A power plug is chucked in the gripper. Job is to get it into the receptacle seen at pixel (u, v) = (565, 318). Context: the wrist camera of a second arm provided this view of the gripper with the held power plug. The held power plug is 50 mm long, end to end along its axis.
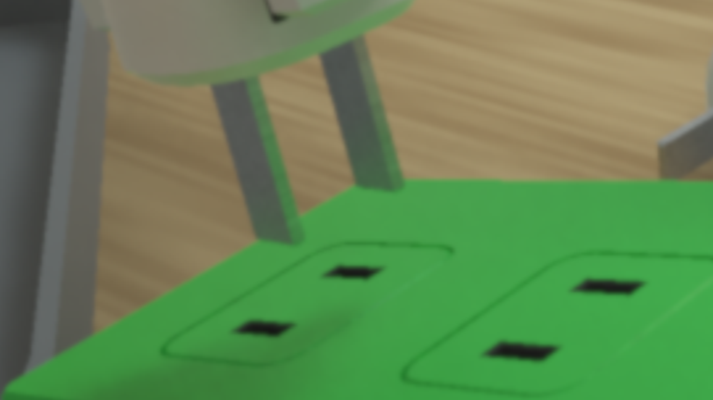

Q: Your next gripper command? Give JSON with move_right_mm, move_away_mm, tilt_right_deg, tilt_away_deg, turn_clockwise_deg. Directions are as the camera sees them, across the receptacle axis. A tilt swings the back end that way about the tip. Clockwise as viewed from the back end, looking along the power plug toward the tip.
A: {"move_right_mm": 18.0, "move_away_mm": -20.1, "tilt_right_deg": -1, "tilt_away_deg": 1, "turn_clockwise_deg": -5}
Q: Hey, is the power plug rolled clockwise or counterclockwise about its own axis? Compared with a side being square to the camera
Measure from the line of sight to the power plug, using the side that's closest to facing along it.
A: Counterclockwise
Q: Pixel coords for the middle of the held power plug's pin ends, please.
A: [332, 215]
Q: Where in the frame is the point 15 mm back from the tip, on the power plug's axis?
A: [291, 72]
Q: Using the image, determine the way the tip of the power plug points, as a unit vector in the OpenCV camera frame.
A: [0.23, 0.95, 0.22]
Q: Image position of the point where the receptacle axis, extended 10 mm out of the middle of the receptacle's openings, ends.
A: [536, 216]
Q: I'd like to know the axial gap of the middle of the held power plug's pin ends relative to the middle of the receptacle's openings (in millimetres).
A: 9.9 mm
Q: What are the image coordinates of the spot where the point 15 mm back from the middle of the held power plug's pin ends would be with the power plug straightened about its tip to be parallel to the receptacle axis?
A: [288, 72]
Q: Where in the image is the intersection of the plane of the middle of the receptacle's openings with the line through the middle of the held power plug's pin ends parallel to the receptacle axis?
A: [361, 306]
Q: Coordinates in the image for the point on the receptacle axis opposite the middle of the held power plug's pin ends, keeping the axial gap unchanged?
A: [536, 217]
